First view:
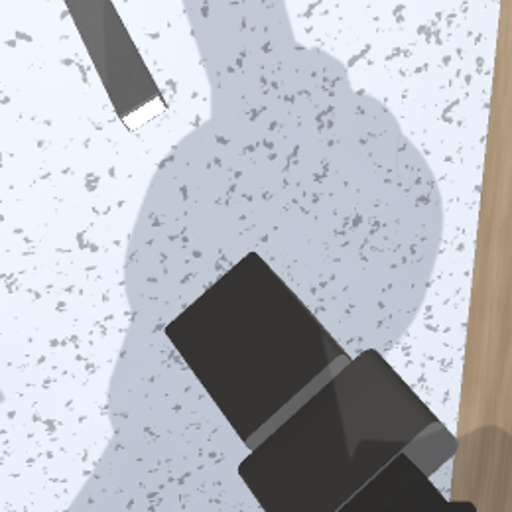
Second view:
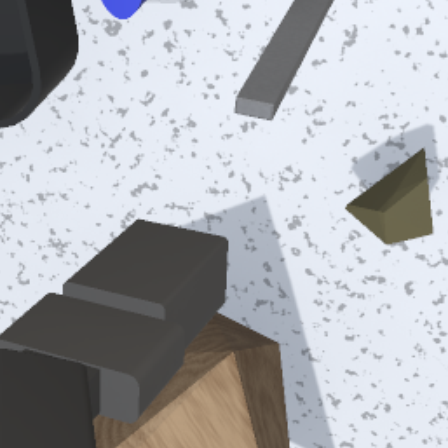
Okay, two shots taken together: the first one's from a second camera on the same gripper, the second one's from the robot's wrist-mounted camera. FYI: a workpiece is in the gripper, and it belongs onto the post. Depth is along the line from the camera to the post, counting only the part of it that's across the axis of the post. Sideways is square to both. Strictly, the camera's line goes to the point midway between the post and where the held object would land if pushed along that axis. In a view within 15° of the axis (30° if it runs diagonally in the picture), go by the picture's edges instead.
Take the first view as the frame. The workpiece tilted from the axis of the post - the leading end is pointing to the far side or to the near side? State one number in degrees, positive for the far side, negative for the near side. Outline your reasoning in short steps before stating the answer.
If it were straight, the workpiece would be seen about 37° from end-on
It's seen about 42° from end-on
Its back end leans 42 - 37 = 5° to the far side, so its leading end points to the near side
So: -5

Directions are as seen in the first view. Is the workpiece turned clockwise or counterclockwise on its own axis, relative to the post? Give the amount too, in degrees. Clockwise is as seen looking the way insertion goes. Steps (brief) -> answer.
Across its leading end, its midline runs from (185, 351) to (274, 271)
Matched to the post, that would run from (182, 348) to (277, 275)
So it's rolled about 6° counterclockwise
So: counterclockwise, 6°

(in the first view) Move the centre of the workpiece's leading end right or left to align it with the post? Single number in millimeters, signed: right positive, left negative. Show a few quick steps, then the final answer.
Leading end at (230, 311), post at (144, 114)
Gap along the axis ≈ 44.0 mm
Pushed straight on, it lands at (136, 119)
Its miss has a component of 9.6 px left
Scale that way ≈ 8.18 px/mm
Offset = 9.6 / 8.18 = 1.2 mm
So: 1.2

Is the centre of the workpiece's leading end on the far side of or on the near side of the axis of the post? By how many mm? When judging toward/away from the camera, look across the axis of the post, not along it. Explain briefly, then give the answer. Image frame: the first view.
The first view: leading end at (230, 311), post at (144, 114)
The second view: leading end at (180, 260), post at (253, 109)
Let g be the gap along the axis, d the offset away from the first view's camera, and s the offset to the right in the first view
s ≈ -1.2 mm
In the first view it looks 21.1 mm out along the axis: 0.47 g + 0.88 d + 0.01 s = 21.1
In the second view it looks 19.6 mm out along the axis: 0.45 g - 0.88 d + 0.16 s = 19.6
Solving: g = 44.5 mm, d = 0.2 mm
So: far side, 0.2 mm
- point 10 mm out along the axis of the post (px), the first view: (162, 150)
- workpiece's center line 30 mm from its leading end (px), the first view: (378, 497)
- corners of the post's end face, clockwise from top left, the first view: (118, 118), (158, 93), (169, 109), (130, 134)
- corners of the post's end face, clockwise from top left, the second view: (235, 97), (273, 105), (271, 121), (233, 114)
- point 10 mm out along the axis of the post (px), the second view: (237, 137)
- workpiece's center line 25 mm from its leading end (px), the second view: (85, 356)
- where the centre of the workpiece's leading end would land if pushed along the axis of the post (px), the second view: (261, 111)
